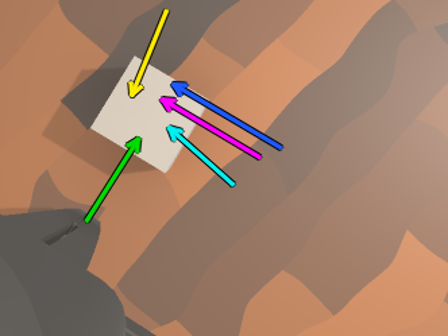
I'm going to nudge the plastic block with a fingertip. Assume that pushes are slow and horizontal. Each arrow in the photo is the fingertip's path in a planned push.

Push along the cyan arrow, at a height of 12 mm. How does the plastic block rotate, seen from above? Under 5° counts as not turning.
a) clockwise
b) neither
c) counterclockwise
b
